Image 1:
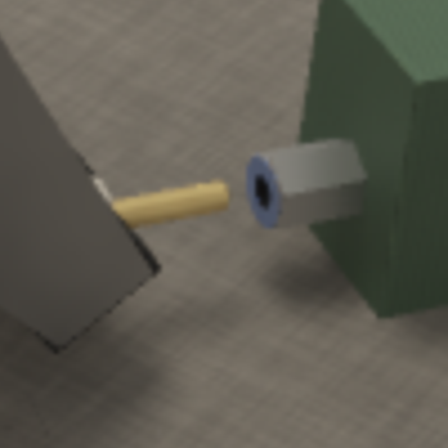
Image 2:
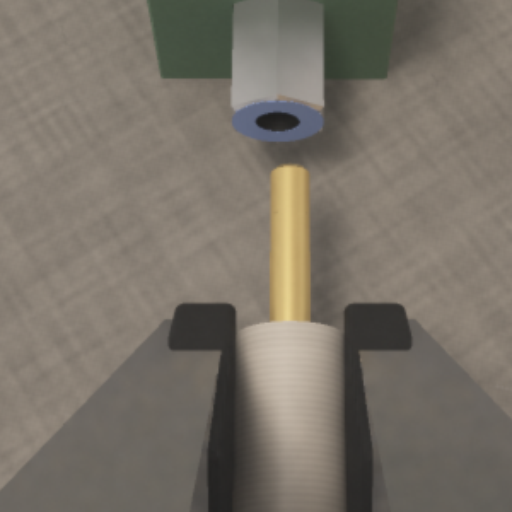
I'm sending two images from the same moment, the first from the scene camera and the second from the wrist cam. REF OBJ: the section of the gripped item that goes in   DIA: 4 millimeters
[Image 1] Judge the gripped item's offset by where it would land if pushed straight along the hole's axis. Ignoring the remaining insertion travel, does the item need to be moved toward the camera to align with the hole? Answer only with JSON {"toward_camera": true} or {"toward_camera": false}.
{"toward_camera": false}

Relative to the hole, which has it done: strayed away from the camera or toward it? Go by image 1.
toward

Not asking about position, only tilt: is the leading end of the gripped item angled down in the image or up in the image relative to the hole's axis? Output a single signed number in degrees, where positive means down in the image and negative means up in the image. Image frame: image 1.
-0.1

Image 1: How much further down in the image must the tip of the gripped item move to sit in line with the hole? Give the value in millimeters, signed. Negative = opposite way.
0.5
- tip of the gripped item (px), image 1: (226, 195)
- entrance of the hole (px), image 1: (262, 191)
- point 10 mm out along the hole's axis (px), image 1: (194, 204)
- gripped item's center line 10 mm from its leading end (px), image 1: (156, 208)
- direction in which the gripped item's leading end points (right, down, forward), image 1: [0.91, -0.13, 0.38]
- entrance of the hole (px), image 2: (277, 121)
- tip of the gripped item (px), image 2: (290, 169)
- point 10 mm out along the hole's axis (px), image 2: (277, 209)
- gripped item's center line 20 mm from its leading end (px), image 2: (290, 357)
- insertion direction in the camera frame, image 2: [0.00, -0.92, 0.40]
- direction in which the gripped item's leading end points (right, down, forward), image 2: [0.00, -0.92, 0.40]
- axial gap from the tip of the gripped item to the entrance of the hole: 6.2 mm
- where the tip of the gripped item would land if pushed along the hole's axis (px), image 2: (290, 114)
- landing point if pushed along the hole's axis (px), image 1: (268, 187)
